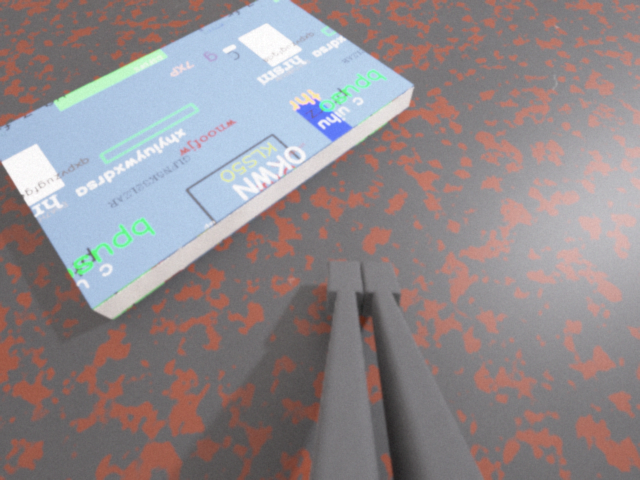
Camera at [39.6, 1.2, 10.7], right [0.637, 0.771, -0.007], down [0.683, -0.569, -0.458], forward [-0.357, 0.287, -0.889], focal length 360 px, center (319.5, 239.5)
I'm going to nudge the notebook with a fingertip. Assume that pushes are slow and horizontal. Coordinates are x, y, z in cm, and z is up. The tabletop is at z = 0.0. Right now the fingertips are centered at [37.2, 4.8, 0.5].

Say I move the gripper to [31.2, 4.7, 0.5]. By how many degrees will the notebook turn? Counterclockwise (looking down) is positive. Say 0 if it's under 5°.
0

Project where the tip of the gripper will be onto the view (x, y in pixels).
[248, 157]

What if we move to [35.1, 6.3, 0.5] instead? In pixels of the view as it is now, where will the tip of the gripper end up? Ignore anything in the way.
[352, 203]
